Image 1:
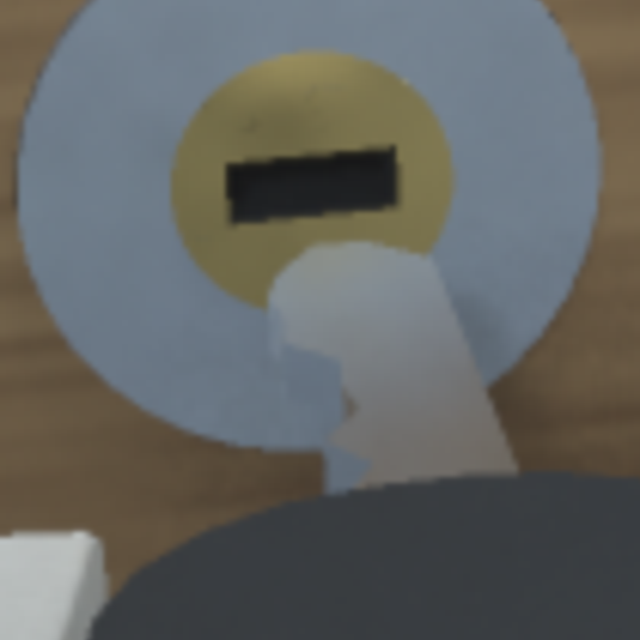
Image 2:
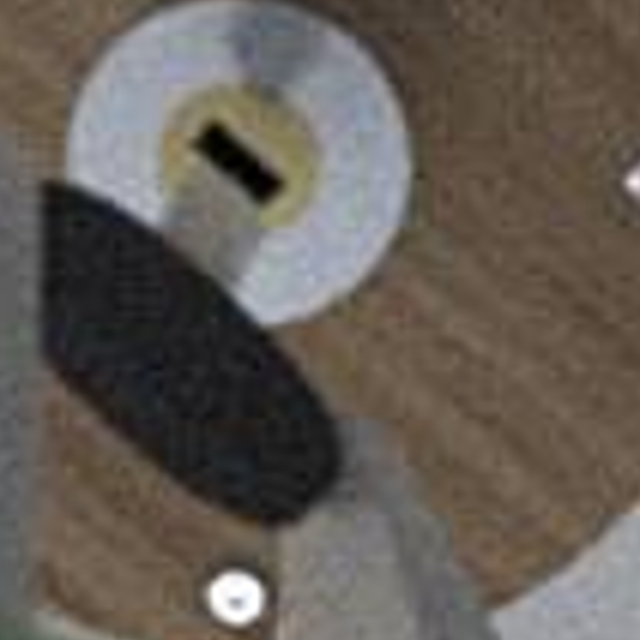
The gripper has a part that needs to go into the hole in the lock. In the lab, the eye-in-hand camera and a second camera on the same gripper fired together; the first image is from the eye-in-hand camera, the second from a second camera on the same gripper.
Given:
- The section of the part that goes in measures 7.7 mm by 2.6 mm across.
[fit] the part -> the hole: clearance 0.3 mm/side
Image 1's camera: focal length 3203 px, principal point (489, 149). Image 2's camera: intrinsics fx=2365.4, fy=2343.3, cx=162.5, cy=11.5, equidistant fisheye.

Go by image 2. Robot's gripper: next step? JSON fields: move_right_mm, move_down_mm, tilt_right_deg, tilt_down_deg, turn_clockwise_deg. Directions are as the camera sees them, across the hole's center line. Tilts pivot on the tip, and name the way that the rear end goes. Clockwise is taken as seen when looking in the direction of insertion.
{"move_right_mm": 0.0, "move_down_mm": 0.0, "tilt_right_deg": 0, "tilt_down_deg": 0, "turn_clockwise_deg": 0}
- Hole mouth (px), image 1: (312, 185)
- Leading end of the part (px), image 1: (339, 270)
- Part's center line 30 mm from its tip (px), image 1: (437, 569)
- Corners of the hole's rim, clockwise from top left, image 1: (223, 163), (396, 145), (400, 207), (229, 225)
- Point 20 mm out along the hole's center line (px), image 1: (364, 343)
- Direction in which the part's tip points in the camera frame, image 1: [-0.16, -0.33, 0.93]
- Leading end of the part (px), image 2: (226, 197)
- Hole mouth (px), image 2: (238, 163)
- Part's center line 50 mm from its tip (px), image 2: (148, 407)
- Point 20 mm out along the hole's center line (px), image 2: (215, 225)
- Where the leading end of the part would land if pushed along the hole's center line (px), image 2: (238, 164)
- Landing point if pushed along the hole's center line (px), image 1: (312, 185)
